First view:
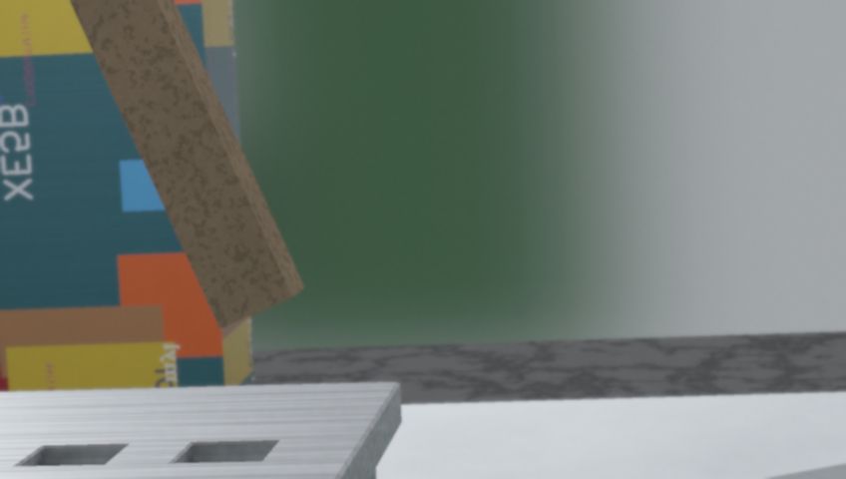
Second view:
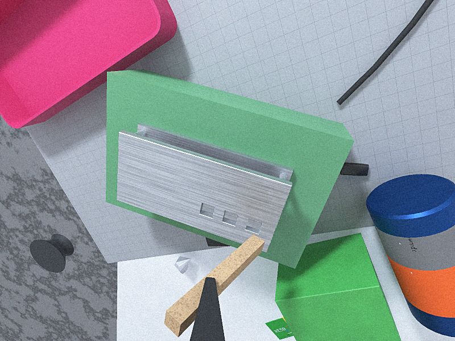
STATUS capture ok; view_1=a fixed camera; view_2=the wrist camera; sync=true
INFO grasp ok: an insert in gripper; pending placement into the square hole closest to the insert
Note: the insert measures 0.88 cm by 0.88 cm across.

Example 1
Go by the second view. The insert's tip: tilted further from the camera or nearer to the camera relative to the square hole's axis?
further
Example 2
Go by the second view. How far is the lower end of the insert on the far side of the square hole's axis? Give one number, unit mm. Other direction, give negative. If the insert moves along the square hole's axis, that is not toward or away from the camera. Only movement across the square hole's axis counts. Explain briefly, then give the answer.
The second view: tip at [257, 243], square hole at [253, 226]
The first view: tip at [263, 308], square hole at [225, 451]
Let g be the gap along the axis, d the offset away from the second view's camera, and s the offset to the right in the second view
s ≈ 5.2 mm
In the second view it looks 9.5 mm out along the axis: 0.59 g + 0.81 d - 0.02 s = 9.5
In the first view it looks 15.6 mm out along the axis: 0.98 g - 0.21 d - 0.03 s = 15.6
Solving: g = 16.1 mm, d = 0.1 mm
Answer: 0.1
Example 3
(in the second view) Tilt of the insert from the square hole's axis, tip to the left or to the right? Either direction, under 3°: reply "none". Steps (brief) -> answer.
Tip at [257, 243]
50 mm back along its center line: [209, 288]
If it were straight, that would be at [242, 308]
The difference has a component of 37.7 px to the left
At about 2.05 px/mm, that's 37.7 / 2.05 = 18.4 mm
Its back end leans asin(18.4 / 50) = 22° that way, so its tip points to the right
Answer: right
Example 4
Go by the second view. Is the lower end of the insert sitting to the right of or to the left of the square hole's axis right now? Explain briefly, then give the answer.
Tip at [257, 243], square hole at [253, 226]
Gap along the axis ≈ 16.1 mm
Pushed straight in, it lands at [260, 228]
Its miss has a component of 7.4 px to the right
Scale that way ≈ 1.43 px/mm
Offset = 7.4 / 1.43 = 5.2 mm
Answer: right
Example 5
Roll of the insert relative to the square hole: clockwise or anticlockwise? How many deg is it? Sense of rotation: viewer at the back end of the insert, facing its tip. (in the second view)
1° anticlockwise
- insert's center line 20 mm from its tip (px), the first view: [188, 144]
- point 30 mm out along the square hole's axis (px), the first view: [209, 186]
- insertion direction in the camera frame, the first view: [0.05, 0.99, 0.11]
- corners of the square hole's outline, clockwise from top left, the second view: [248, 218], [262, 223], [258, 234], [245, 229]
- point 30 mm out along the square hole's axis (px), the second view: [246, 255]
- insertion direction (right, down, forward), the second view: [0.24, -0.39, 0.89]
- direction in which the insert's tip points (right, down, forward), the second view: [0.57, -0.24, 0.78]
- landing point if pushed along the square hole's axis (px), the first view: [271, 449]
